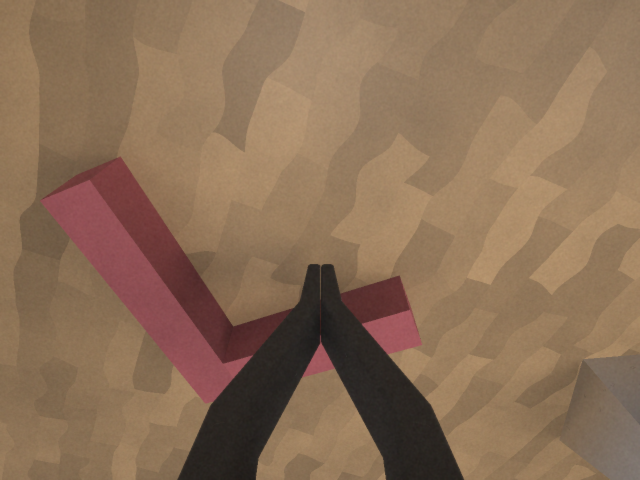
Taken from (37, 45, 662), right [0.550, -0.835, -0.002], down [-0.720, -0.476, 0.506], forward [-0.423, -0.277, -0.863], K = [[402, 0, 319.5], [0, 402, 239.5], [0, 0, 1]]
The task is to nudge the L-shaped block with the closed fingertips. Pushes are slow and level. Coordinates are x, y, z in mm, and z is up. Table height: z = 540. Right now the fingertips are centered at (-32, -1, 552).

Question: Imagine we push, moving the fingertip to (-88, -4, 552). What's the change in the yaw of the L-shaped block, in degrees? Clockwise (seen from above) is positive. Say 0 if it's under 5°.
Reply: 39
